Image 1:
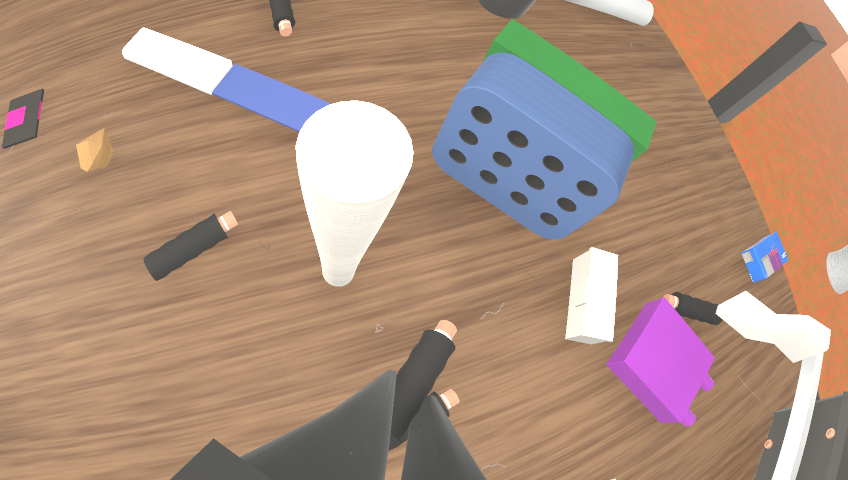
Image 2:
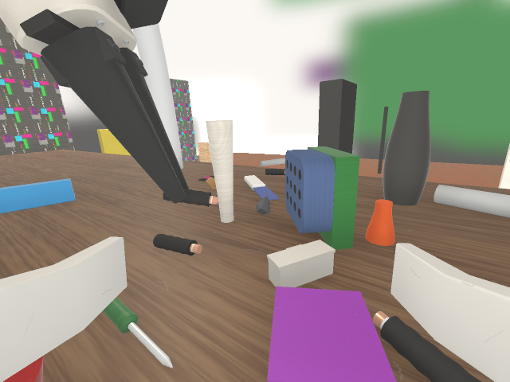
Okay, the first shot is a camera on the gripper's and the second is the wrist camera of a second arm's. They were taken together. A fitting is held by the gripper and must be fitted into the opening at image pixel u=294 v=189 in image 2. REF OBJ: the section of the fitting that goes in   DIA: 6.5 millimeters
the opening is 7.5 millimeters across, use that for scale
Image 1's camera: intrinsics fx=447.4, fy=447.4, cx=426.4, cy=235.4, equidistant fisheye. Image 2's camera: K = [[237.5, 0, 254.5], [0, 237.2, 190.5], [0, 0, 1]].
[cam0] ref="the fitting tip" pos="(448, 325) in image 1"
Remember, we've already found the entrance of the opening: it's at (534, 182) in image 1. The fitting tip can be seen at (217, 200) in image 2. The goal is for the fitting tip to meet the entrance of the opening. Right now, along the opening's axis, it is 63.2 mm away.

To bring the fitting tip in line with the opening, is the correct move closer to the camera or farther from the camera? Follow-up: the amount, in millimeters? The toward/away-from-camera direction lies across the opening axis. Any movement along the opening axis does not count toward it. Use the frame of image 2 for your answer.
closer, 2.0 mm
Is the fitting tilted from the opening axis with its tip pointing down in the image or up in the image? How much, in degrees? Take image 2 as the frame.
down, 12°
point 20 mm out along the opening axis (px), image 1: (512, 221)
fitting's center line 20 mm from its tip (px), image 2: (192, 197)
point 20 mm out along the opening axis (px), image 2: (270, 190)
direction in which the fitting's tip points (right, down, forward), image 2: [0.98, 0.15, 0.08]
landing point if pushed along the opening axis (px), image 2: (294, 195)
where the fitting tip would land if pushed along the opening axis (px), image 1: (528, 188)
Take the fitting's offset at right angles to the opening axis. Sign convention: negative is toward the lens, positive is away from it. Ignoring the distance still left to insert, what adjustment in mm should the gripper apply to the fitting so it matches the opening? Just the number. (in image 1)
-5.9
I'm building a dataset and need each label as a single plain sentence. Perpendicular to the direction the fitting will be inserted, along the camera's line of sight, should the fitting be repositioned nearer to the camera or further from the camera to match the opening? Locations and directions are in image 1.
It should be repositioned nearer to the camera.
